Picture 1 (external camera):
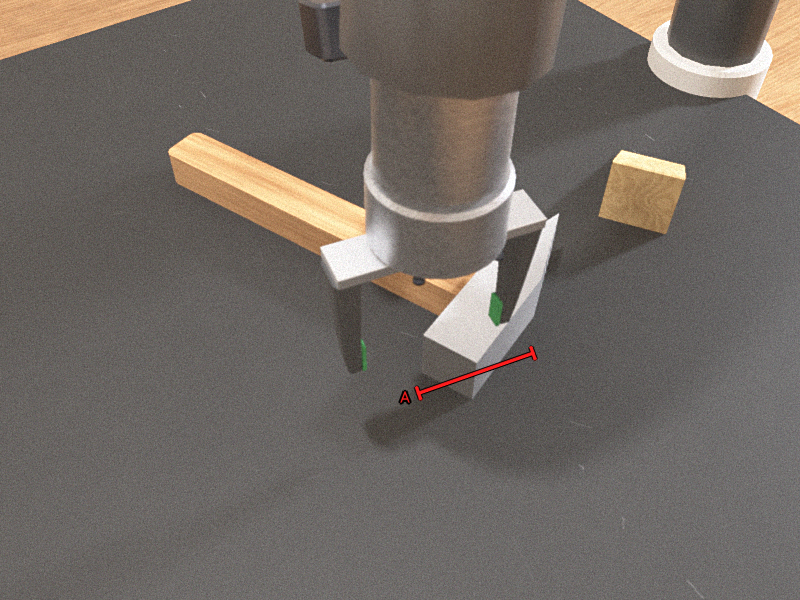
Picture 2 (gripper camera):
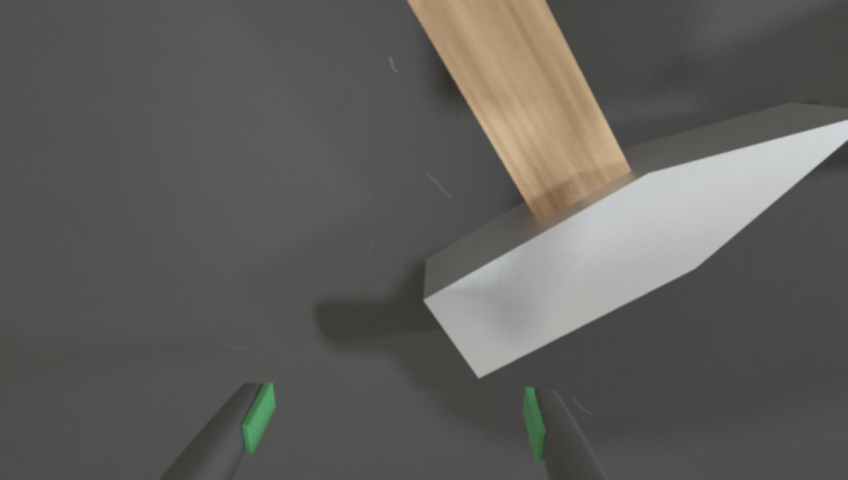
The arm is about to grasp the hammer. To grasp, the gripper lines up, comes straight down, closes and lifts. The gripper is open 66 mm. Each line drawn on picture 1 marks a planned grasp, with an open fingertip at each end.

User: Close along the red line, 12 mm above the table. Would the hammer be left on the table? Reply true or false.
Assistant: true
